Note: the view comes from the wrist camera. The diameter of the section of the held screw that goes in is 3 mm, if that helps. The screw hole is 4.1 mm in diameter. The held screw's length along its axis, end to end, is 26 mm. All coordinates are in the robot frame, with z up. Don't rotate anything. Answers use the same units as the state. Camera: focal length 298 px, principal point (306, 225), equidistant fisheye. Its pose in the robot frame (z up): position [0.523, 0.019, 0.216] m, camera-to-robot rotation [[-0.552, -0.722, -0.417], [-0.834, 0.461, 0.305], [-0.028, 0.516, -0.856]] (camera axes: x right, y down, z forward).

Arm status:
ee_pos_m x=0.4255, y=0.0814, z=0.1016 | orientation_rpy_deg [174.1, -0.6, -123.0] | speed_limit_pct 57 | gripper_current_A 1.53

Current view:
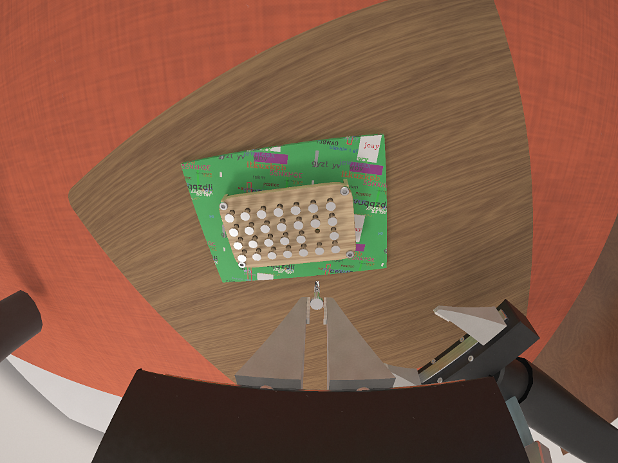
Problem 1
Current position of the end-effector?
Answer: x=0.4255, y=0.0814, z=0.1016
